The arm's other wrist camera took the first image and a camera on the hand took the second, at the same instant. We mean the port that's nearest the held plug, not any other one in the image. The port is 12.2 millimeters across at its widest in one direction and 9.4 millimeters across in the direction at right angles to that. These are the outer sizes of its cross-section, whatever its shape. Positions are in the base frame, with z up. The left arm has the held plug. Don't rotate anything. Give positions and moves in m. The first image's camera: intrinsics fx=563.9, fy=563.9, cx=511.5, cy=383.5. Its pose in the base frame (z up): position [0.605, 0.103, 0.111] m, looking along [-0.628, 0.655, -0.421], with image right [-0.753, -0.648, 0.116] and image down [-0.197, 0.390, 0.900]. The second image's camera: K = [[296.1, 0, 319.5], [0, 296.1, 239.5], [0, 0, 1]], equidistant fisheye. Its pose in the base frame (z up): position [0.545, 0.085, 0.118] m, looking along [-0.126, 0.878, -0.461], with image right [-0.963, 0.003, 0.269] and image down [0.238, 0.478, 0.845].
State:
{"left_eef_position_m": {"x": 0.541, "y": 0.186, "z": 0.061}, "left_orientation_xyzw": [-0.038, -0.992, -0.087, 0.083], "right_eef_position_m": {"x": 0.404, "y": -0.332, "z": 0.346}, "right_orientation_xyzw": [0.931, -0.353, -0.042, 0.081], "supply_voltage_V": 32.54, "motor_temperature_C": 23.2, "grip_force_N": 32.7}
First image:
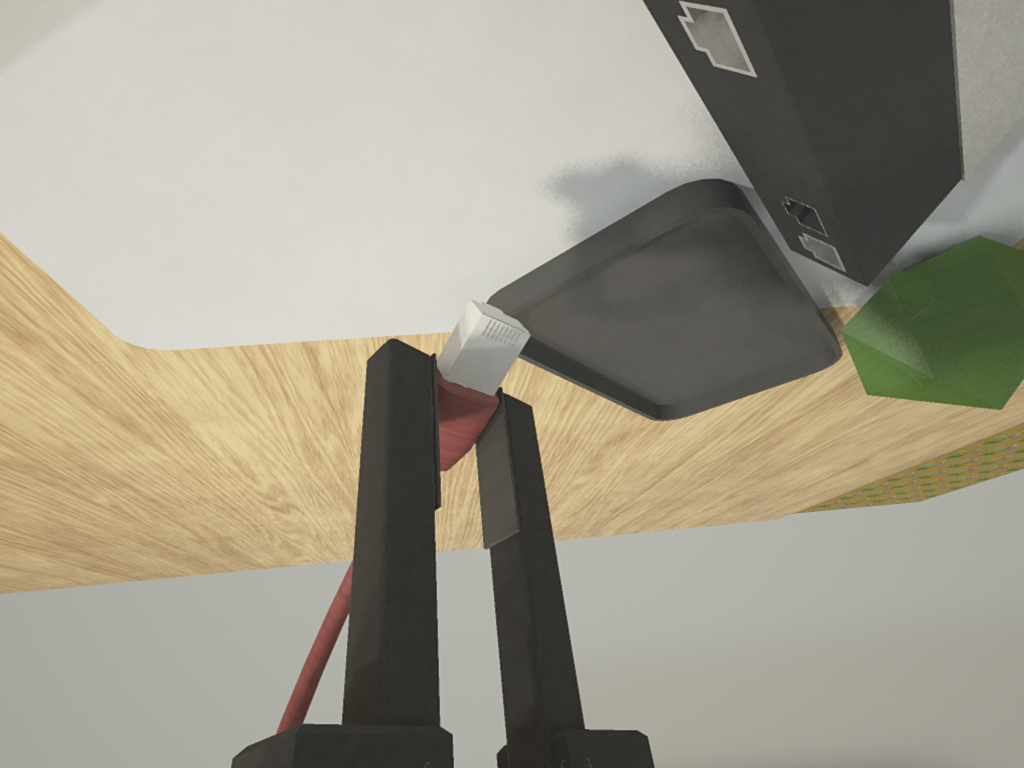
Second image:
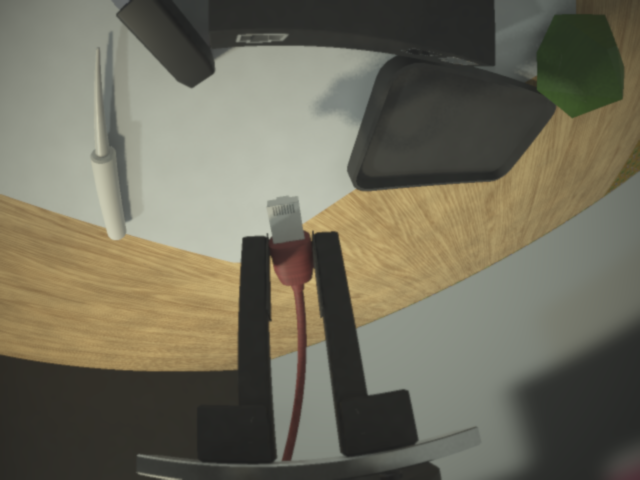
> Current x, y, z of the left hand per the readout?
{"x": 0.541, "y": 0.186, "z": 0.061}

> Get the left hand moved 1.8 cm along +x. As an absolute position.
{"x": 0.559, "y": 0.186, "z": 0.061}
